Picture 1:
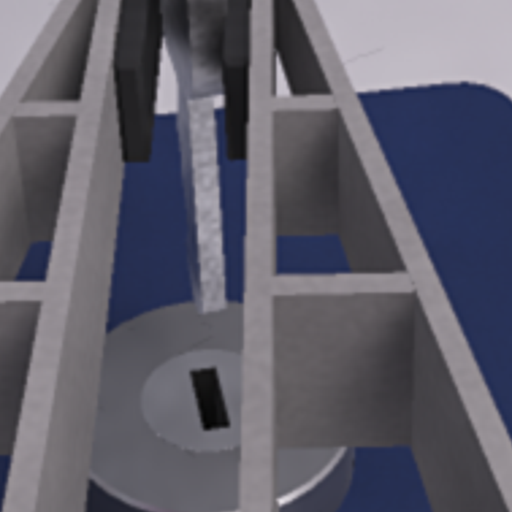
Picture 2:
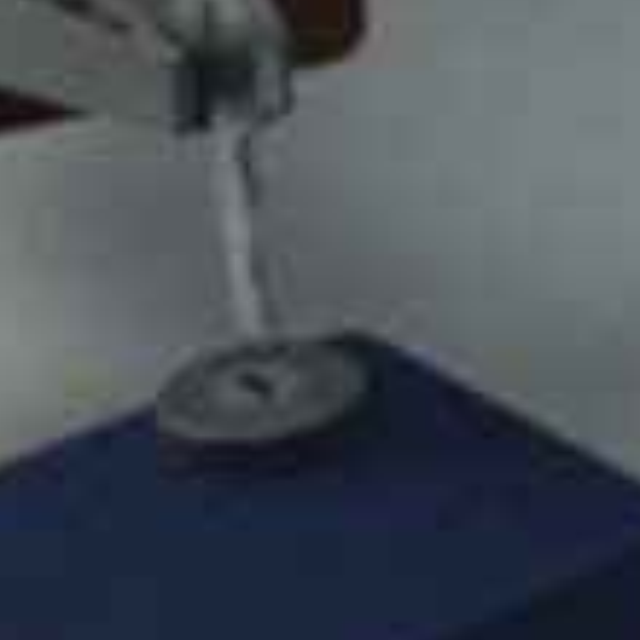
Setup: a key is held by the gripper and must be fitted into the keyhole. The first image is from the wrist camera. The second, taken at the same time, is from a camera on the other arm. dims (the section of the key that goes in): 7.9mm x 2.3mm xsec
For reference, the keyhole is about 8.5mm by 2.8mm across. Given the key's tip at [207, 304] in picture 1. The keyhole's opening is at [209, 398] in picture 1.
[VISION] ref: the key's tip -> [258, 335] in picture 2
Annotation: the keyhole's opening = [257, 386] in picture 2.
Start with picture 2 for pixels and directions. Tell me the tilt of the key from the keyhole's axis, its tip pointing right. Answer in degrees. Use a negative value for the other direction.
-2

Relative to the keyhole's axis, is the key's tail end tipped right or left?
right

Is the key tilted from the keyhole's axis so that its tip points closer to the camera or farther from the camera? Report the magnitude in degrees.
4° closer

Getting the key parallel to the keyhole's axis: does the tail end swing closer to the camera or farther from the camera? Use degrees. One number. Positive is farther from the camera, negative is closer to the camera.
-4

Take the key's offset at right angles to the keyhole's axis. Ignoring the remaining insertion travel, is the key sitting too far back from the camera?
No.

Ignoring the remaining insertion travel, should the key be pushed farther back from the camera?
Yes.

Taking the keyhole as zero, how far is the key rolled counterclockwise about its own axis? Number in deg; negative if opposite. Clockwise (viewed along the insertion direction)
+3

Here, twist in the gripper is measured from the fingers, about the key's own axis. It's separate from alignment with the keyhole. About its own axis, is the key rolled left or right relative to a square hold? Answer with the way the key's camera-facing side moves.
right

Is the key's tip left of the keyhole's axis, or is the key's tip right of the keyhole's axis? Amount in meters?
0.0012 m right

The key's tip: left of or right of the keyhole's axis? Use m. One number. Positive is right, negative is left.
+0.0012
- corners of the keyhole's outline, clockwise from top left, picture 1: [189, 371], [215, 367], [231, 427], [203, 431]
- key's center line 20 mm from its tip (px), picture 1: [196, 148]
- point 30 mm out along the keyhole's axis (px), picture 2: [228, 192]
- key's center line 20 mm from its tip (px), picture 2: [242, 199]
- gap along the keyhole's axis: 0.0094 m
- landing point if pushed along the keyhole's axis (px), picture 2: [267, 394]
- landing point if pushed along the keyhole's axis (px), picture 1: [207, 374]
